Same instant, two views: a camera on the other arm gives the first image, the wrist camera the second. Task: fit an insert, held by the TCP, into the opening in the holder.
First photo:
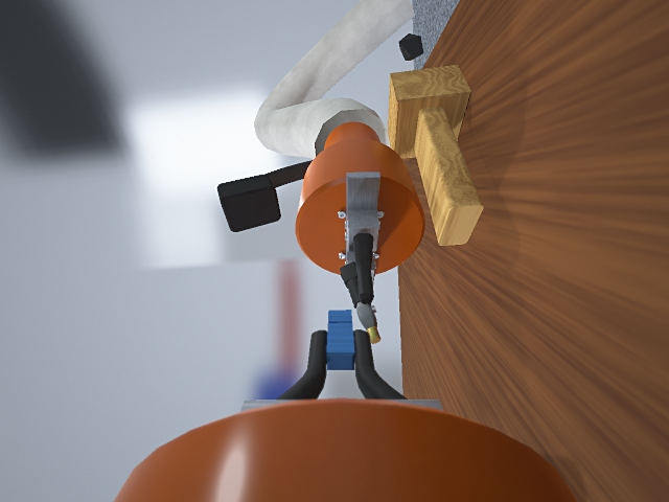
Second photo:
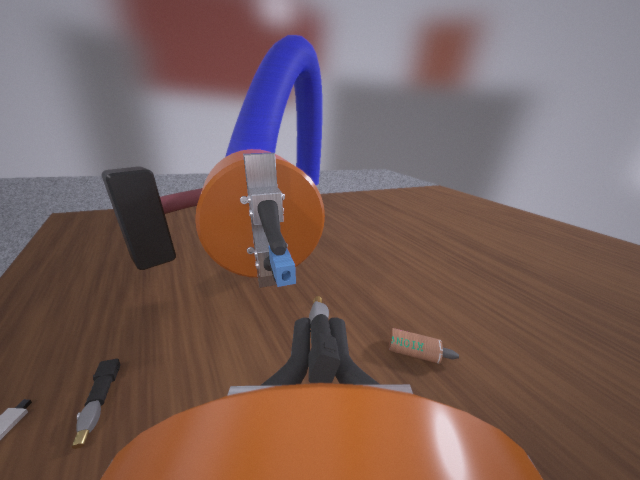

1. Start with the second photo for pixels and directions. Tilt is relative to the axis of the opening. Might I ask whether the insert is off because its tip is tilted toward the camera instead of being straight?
No
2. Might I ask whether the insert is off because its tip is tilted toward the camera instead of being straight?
No
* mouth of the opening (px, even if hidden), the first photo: [340, 317]
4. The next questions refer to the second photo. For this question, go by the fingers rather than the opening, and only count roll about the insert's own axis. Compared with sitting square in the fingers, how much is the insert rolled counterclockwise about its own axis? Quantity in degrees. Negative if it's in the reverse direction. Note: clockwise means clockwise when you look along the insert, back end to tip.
-20.6
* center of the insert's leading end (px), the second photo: [317, 300]
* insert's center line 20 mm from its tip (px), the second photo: [319, 322]
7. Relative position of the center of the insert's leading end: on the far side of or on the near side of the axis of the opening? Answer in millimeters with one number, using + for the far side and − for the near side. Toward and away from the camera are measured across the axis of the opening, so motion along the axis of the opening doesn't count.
+19.0
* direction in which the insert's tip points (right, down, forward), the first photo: [0.21, 0.62, -0.75]
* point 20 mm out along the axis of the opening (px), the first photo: [339, 291]
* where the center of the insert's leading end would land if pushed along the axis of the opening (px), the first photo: [376, 342]
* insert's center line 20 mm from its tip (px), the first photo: [362, 305]
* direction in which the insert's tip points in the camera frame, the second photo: [-0.05, -0.20, 0.98]
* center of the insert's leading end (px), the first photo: [376, 341]
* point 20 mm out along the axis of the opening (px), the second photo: [297, 303]
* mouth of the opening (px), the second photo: [286, 275]
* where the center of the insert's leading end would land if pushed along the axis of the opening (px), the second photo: [316, 299]
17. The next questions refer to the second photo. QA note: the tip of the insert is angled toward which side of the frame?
Right
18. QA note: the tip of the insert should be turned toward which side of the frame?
Left
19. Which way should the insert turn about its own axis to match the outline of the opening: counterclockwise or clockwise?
counterclockwise
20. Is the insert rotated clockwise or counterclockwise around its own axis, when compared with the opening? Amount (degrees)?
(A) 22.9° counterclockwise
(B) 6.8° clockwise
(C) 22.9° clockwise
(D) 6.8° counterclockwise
C
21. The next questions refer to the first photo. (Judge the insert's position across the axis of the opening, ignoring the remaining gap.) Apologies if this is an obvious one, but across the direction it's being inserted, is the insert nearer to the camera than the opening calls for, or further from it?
further
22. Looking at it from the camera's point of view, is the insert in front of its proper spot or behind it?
behind
